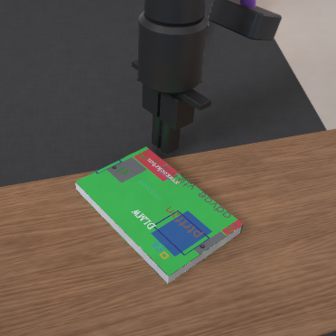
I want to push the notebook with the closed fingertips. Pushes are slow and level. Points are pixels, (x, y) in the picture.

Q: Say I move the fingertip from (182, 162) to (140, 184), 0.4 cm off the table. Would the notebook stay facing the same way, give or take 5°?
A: No

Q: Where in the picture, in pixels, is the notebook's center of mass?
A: (155, 206)

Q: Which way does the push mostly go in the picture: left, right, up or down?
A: left
